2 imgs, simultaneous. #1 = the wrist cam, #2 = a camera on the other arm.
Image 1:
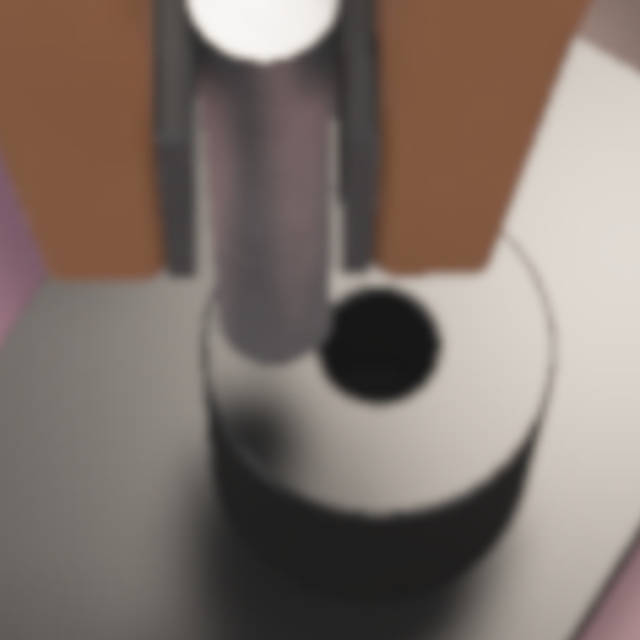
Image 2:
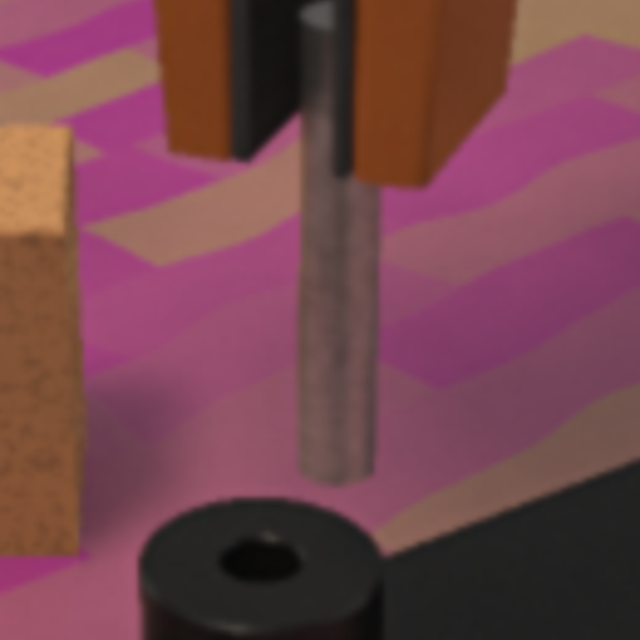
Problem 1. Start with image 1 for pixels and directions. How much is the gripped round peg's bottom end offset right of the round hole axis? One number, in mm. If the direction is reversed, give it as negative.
-6.1
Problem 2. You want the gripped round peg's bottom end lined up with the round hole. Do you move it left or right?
Right
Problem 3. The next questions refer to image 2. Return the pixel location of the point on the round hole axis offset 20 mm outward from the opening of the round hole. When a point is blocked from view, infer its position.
(259, 355)
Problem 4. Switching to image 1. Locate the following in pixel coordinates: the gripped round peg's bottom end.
(274, 311)
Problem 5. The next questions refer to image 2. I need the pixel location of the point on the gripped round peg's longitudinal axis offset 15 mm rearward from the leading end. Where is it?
(338, 307)
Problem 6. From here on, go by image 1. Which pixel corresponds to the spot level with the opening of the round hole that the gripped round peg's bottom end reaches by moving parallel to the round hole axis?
(274, 370)
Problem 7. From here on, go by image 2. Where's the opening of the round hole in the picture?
(260, 558)
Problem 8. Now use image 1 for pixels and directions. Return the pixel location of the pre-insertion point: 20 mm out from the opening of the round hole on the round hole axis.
(389, 216)
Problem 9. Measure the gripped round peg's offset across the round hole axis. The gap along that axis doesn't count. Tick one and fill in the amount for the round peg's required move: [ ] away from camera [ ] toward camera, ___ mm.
Away from camera, 1.9 mm
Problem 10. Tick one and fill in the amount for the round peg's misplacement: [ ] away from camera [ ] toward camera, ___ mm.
Toward camera, 1.9 mm
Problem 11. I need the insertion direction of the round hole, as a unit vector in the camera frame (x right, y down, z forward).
[-0.02, 0.26, 0.97]
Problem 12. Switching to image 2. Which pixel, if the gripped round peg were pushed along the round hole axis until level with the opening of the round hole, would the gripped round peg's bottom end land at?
(335, 565)
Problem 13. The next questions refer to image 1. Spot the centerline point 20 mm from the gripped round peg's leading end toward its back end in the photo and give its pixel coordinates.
(269, 171)
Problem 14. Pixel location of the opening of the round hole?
(379, 345)
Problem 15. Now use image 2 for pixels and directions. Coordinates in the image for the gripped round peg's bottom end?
(336, 466)
